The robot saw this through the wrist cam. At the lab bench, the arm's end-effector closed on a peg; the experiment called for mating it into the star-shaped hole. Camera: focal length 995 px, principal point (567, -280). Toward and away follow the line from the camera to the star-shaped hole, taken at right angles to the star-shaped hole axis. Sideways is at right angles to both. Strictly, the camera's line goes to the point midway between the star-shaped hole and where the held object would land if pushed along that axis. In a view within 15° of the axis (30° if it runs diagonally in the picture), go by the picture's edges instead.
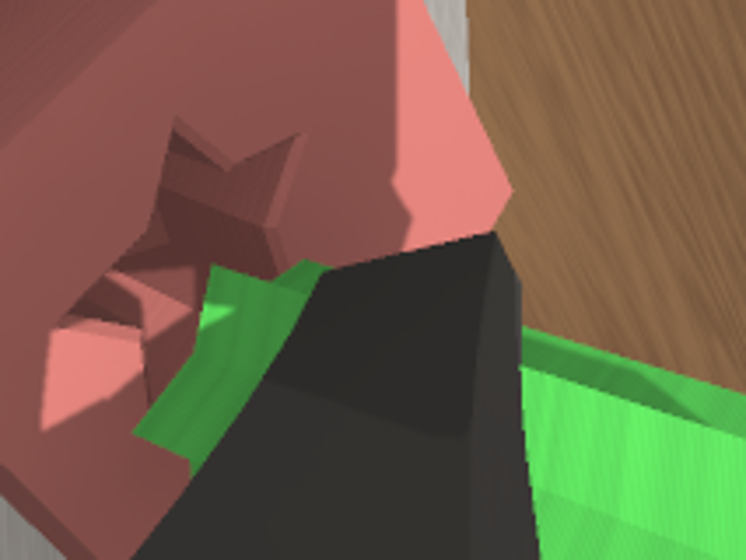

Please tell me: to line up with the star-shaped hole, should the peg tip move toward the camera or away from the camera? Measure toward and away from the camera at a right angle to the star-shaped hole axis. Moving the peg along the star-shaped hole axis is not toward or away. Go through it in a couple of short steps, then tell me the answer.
Leading end at (232, 369), star-shaped hole at (207, 257)
Gap along the axis ≈ 2.6 mm
Pushed straight in, it lands at (216, 360)
Its miss has a component of 56.2 px away from the camera
Scale that way ≈ 6.49 px/mm
Offset = 56.2 / 6.49 = 8.7 mm
Final answer: toward
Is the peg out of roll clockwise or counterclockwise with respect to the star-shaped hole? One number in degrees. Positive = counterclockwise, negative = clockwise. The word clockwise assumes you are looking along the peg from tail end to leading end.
-1
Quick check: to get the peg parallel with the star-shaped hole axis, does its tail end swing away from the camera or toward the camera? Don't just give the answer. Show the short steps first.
If it were straight, the peg would be seen about 48° from end-on
It's seen about 52° from end-on
Its tail end leans 52 - 48 = 4° away from the camera, so its leading end points toward the camera
Final answer: toward
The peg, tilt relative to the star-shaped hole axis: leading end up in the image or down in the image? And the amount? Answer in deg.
down, 4 degrees
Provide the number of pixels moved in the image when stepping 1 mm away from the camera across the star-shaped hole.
6.7
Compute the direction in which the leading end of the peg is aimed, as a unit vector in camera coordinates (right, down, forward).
[-0.89, 0.01, 0.46]
